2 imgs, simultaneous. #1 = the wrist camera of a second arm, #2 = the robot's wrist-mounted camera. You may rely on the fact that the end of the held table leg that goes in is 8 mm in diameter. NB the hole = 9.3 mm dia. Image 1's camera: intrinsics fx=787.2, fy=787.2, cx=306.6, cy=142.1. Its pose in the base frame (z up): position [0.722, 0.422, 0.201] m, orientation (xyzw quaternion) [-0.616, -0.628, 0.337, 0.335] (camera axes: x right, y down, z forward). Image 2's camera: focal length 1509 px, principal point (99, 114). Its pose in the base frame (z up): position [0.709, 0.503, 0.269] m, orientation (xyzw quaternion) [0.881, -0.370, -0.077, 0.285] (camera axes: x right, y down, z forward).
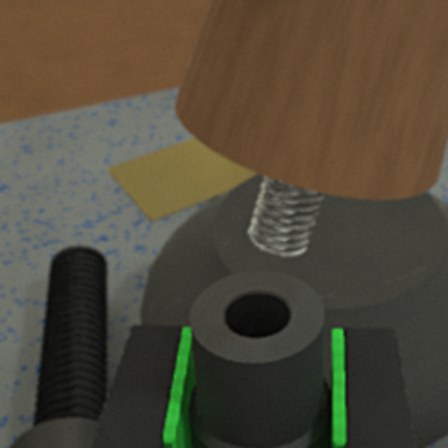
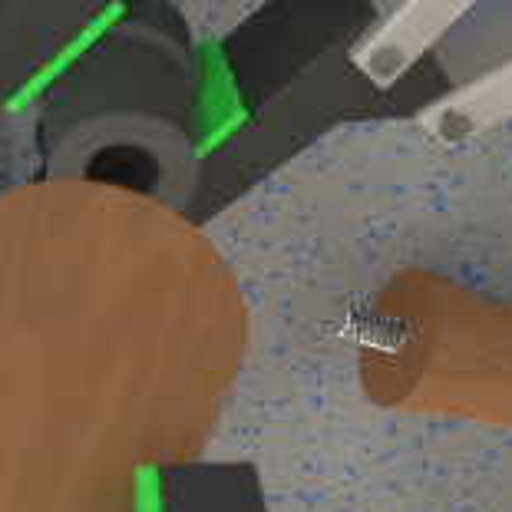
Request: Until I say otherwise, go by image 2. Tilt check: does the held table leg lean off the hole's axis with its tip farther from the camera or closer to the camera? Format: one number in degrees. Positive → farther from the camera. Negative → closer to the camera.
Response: 6
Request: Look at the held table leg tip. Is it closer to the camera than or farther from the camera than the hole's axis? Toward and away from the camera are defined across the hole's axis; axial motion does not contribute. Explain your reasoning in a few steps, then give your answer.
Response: Image 2: tip at (127, 228), hole at (122, 175)
Image 1: tip at (277, 240), hole at (257, 313)
Let g be the gap along the axis, d the offset away from image 2's camera, and s the offset to the right in image 2
s ≈ 0.2 mm
In image 2 it looks 6.0 mm out along the axis: 0.63 g + 0.78 d = 6.0
In image 1 it looks 2.9 mm across the axis (right is positive): -0.7 d - 0.72 s = 2.9
Solving: g = 14.9 mm, d = -4.3 mm
Answer: closer
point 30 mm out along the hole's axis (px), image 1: (250, 126)
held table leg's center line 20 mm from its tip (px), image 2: (83, 339)
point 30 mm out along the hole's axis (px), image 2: (135, 351)
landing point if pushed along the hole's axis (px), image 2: (121, 147)
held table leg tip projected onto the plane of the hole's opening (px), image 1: (279, 328)
